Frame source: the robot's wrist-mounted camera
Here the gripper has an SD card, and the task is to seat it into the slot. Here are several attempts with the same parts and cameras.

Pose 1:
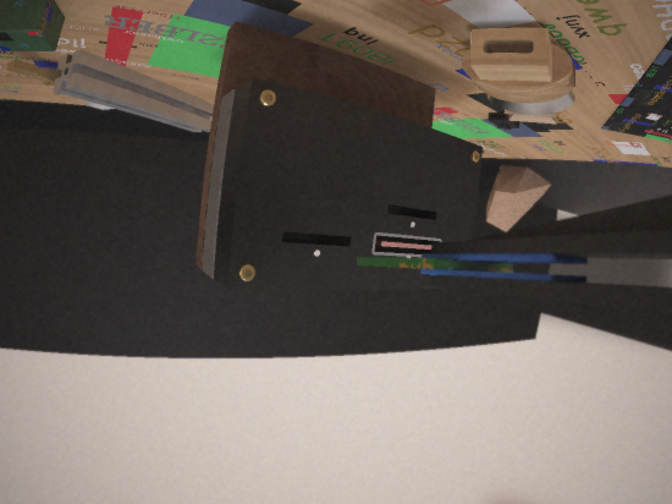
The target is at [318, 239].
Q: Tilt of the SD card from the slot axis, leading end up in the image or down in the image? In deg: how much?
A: 8° down
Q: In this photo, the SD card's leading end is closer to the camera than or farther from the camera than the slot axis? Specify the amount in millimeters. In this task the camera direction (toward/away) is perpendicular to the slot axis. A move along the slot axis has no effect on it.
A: 9.0 mm farther
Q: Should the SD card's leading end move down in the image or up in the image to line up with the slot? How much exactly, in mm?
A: 1.0 mm up
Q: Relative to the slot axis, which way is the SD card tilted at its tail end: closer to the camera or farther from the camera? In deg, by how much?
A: 8° closer
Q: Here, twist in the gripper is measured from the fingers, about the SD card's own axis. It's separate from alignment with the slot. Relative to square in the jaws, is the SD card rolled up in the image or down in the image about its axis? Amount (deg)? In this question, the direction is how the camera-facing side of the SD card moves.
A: 0°
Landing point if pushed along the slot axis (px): [340, 248]
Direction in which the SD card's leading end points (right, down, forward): [-0.44, -0.02, 0.90]

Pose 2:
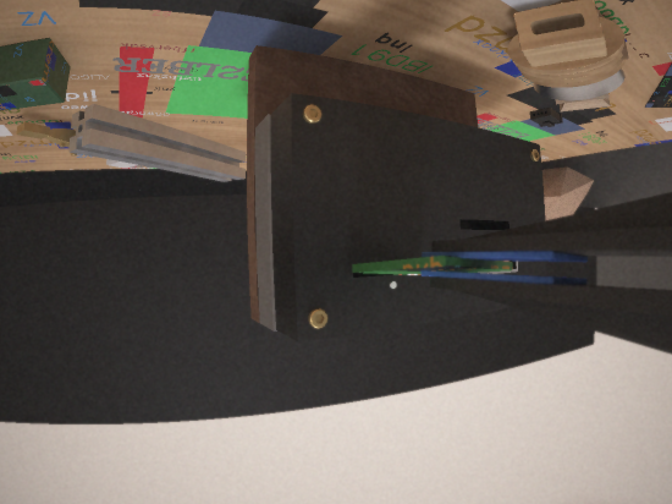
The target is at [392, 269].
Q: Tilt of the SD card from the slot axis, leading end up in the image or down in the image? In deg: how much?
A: 4° down
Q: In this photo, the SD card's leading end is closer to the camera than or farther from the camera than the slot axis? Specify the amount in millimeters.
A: 2.1 mm closer
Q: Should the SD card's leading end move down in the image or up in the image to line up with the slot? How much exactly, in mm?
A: 0.4 mm up
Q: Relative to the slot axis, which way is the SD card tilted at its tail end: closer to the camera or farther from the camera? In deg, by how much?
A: 5° farther
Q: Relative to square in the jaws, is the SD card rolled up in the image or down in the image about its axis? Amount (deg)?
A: 0°
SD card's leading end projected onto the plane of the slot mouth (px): [386, 270]
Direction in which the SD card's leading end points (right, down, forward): [-0.54, 0.06, 0.84]

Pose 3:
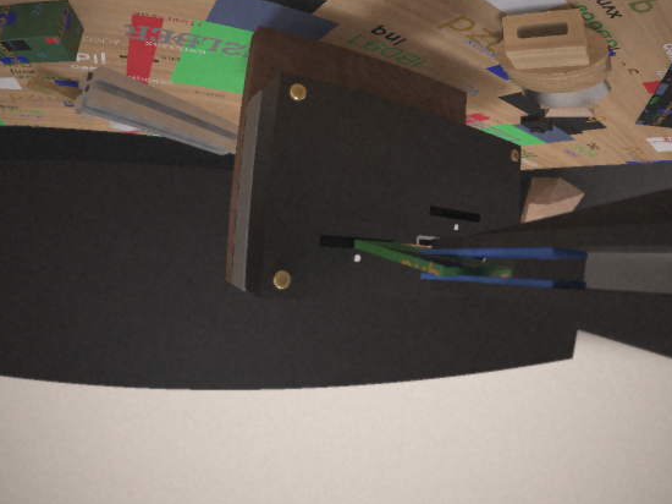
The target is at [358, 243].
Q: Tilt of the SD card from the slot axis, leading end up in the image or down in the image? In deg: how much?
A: 7° up
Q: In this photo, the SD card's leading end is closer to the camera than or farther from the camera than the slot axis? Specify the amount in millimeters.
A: 2.9 mm farther
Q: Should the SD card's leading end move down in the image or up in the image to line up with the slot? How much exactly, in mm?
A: 0.1 mm up
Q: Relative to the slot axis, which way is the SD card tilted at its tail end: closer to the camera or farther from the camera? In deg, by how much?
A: 3° farther
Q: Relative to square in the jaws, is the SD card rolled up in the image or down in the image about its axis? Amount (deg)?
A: 1° down
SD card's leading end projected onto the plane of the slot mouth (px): [366, 244]
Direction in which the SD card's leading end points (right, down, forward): [-0.51, -0.21, 0.84]

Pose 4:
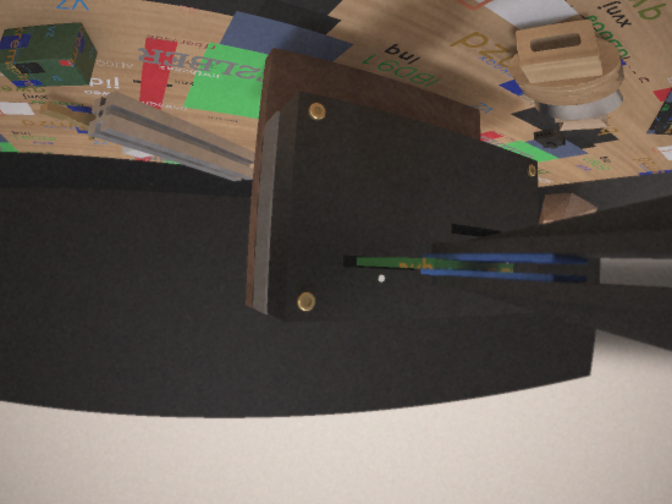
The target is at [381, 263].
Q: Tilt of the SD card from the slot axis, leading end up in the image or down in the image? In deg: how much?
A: 0°
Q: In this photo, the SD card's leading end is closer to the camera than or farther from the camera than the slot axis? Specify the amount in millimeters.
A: 0.4 mm closer
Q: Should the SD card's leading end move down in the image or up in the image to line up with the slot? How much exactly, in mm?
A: 0.0 mm
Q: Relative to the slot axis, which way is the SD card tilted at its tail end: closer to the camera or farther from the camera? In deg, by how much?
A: 0°
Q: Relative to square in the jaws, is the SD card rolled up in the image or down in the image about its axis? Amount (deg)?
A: 0°
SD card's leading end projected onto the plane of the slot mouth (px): [380, 262]
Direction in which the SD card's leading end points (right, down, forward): [-0.44, -0.02, 0.90]

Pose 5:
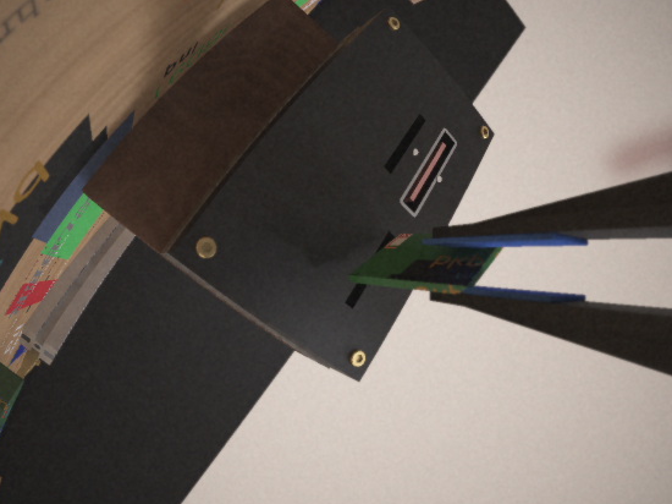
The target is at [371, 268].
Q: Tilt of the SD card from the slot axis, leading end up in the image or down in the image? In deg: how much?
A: 1° up
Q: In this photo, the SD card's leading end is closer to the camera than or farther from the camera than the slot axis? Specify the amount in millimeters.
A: 3.5 mm closer
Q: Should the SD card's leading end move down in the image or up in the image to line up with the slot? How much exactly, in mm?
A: 3.6 mm down
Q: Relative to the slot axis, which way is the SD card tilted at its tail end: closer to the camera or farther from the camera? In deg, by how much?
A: 15° farther
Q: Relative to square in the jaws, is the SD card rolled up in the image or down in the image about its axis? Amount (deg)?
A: 30° down
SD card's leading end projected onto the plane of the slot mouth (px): [361, 255]
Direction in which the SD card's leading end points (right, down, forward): [-0.71, -0.05, 0.70]

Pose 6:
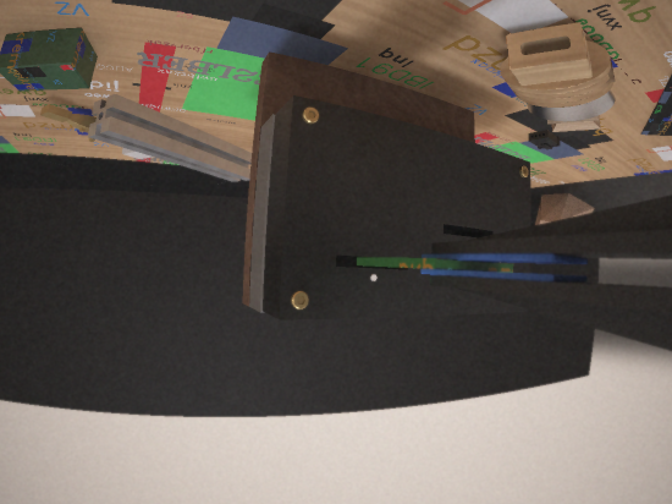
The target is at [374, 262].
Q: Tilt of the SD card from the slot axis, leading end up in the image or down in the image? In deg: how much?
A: 0°
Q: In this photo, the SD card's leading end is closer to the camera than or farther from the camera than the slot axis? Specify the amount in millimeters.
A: 0.0 mm
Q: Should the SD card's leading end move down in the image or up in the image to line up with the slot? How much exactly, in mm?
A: 0.0 mm
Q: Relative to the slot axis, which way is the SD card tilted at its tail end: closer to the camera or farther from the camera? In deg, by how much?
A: 0°
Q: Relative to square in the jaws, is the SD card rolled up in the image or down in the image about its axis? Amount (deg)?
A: 0°
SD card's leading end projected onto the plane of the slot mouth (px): [374, 262]
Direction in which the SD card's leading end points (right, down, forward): [-0.44, -0.02, 0.90]

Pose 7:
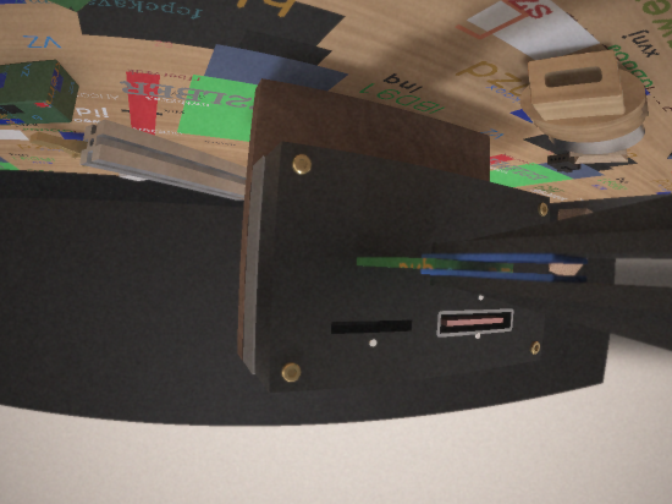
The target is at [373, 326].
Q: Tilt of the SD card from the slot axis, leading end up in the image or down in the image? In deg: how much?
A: 1° down
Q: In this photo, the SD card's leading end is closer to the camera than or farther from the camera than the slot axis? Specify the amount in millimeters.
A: 2.4 mm farther
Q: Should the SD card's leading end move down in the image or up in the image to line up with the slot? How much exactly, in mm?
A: 18.1 mm down
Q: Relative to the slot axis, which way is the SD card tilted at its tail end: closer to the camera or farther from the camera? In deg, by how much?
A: 2° farther
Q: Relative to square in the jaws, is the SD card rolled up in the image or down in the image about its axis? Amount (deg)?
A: 0°
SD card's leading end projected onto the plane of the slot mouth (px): [393, 263]
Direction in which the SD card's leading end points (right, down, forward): [-0.44, -0.02, 0.90]

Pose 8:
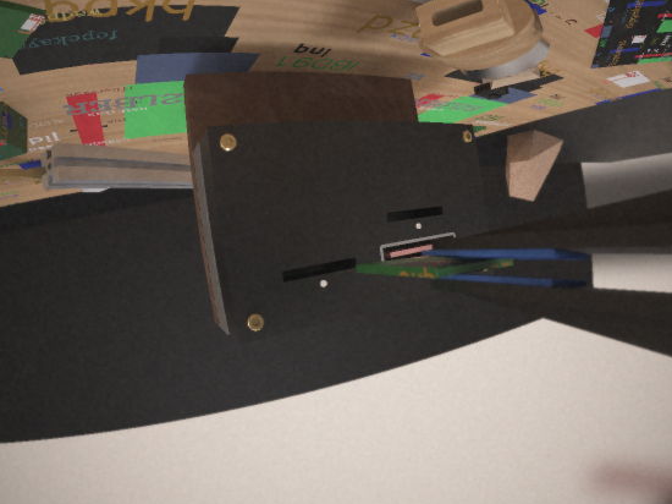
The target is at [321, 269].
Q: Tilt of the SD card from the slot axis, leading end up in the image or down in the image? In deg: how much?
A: 0°
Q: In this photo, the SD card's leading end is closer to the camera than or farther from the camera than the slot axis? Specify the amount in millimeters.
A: 12.5 mm farther
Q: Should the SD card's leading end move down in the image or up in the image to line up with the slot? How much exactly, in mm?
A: 2.6 mm down
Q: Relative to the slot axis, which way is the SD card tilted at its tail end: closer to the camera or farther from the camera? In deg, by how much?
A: 0°
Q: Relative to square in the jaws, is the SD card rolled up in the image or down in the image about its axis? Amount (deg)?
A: 9° down
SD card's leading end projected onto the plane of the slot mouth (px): [357, 262]
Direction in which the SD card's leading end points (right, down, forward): [-0.45, -0.01, 0.89]
